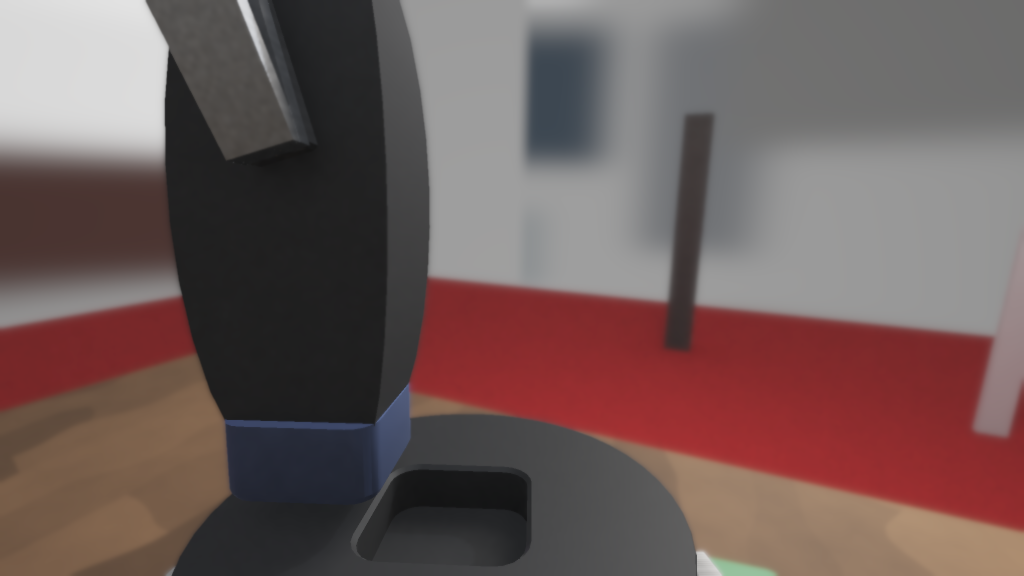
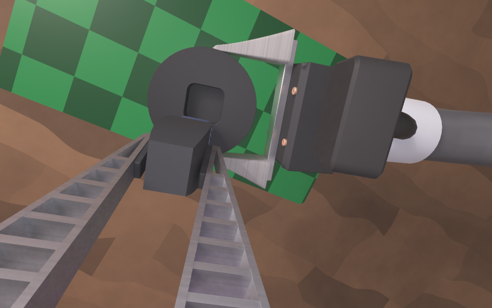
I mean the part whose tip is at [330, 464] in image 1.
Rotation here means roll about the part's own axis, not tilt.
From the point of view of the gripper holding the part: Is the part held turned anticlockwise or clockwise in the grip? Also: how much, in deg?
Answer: 0°
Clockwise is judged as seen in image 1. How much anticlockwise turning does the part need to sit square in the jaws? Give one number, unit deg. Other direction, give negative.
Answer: 0
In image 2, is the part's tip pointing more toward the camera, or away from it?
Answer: away
